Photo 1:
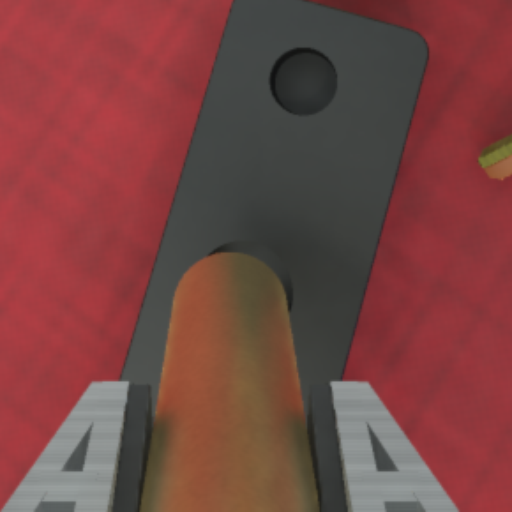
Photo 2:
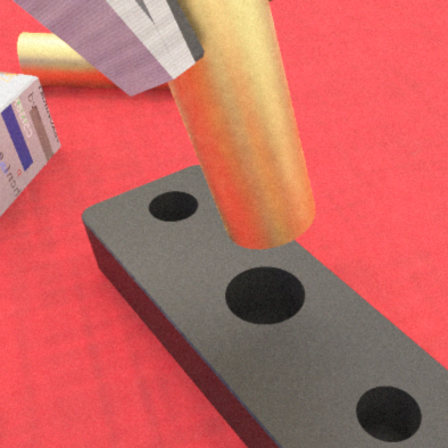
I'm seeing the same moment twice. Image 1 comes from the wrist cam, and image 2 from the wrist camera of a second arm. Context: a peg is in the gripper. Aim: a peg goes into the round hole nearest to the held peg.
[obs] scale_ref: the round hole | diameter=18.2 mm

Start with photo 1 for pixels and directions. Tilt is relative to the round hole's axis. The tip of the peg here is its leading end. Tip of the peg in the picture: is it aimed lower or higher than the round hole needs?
higher
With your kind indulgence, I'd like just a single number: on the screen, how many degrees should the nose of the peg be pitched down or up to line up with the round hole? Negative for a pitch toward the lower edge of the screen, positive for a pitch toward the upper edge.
-11°
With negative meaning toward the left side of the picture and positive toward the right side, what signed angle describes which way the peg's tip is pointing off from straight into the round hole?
-7°
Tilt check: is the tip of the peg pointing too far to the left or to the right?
left
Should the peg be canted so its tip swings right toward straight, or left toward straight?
Right
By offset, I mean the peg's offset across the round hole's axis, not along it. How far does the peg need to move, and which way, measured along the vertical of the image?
2 mm toward the bottom
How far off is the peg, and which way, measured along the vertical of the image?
2 mm toward the top
